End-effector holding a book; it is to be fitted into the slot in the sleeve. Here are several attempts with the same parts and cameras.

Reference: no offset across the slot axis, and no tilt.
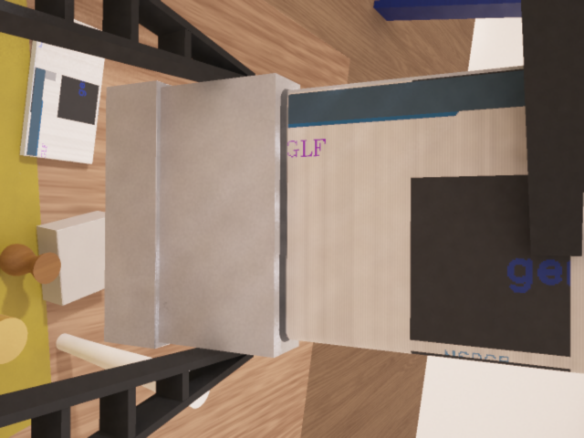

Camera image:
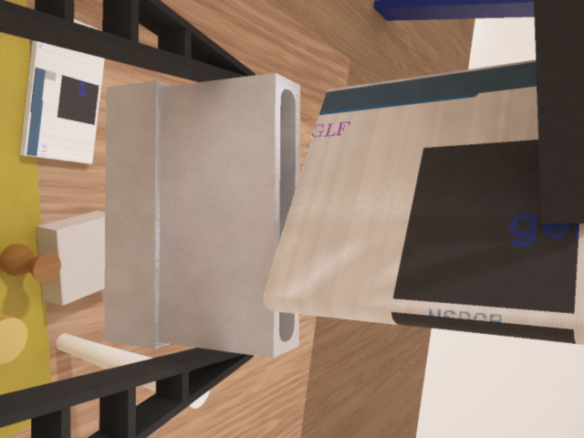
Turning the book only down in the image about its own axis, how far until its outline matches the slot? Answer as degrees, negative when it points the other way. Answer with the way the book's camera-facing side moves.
29
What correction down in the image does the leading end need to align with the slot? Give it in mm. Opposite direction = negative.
5.8
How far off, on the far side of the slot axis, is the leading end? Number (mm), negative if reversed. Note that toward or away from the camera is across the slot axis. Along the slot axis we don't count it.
0.5
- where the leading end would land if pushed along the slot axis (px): (288, 192)
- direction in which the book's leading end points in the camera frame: [-0.84, 0.01, 0.54]
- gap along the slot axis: 3.9 mm

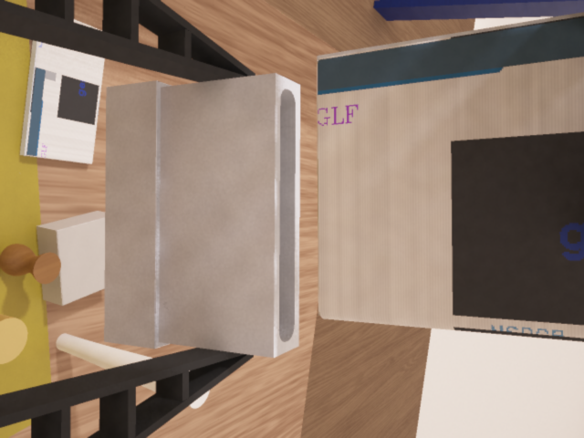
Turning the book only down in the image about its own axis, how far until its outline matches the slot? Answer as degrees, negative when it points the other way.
0
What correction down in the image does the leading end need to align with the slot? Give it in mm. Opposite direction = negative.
6.7
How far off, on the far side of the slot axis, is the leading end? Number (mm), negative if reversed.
-3.1
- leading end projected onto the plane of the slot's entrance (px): (281, 188)
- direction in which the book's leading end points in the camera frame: [-0.88, 0.01, 0.48]
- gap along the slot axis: 11.1 mm

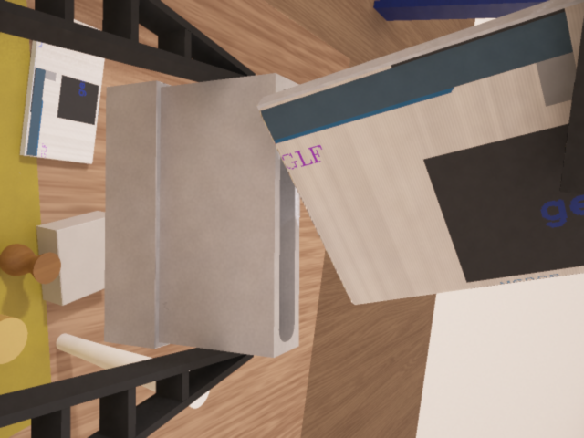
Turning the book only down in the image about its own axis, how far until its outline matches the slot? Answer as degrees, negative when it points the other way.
-36
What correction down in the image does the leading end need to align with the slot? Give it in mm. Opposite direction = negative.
1.2
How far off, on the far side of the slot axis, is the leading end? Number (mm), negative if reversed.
2.3
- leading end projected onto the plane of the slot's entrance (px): (291, 210)
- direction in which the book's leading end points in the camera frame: [-0.88, 0.20, 0.43]
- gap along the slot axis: 6.0 mm

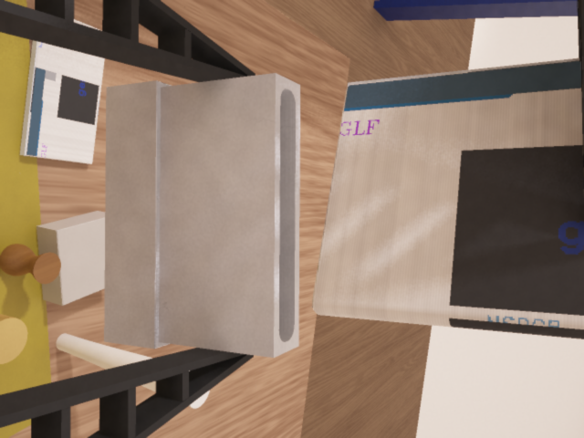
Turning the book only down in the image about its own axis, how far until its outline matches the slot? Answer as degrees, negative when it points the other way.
22
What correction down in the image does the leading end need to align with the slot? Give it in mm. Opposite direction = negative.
5.7
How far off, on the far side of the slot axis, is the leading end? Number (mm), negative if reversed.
5.3
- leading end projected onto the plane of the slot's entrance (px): (296, 193)
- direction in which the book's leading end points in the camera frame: [-0.89, 0.00, 0.45]
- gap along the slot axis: 10.7 mm

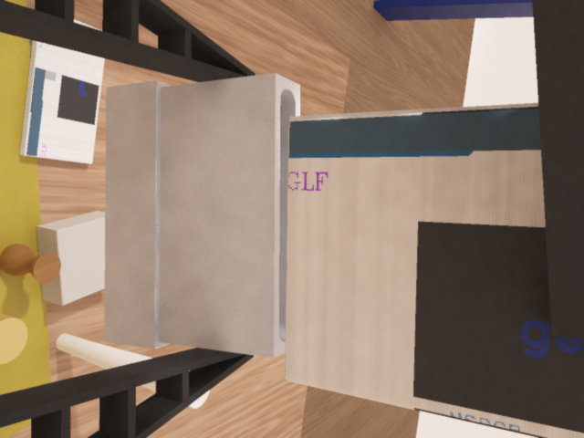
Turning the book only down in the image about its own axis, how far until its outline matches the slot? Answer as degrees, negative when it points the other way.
-3
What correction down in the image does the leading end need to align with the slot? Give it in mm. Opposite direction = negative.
-8.5
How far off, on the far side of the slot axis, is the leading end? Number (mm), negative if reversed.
-7.6
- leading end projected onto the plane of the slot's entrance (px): (272, 249)
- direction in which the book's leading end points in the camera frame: [-0.86, -0.04, 0.51]
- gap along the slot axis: 5.6 mm

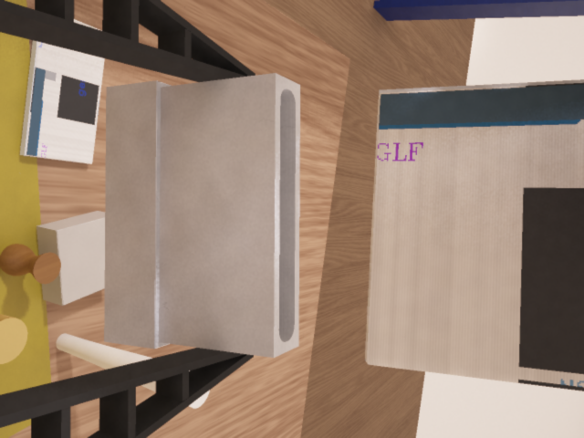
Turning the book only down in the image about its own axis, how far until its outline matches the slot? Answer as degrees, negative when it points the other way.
7
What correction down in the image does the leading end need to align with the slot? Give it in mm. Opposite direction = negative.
-2.2
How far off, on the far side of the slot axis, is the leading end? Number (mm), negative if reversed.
-3.3
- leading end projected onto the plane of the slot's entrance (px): (281, 224)
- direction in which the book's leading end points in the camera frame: [-0.93, -0.03, 0.35]
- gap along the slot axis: 24.1 mm

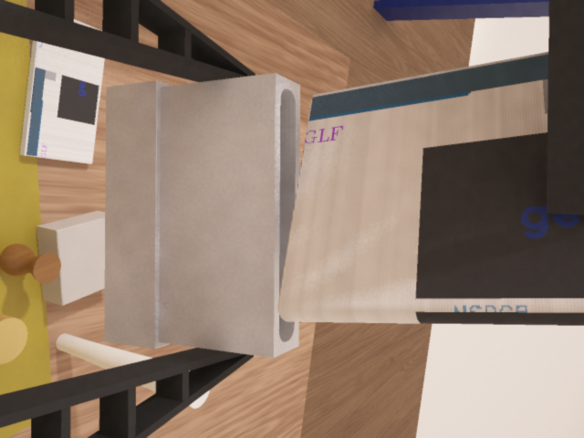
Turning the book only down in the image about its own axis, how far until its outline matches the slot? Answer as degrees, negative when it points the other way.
27
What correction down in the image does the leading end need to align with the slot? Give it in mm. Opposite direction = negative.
4.0
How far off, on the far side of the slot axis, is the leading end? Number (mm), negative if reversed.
0.2
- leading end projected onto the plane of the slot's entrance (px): (287, 199)
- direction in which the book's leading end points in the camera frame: [-0.89, 0.07, 0.44]
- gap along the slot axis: 3.7 mm
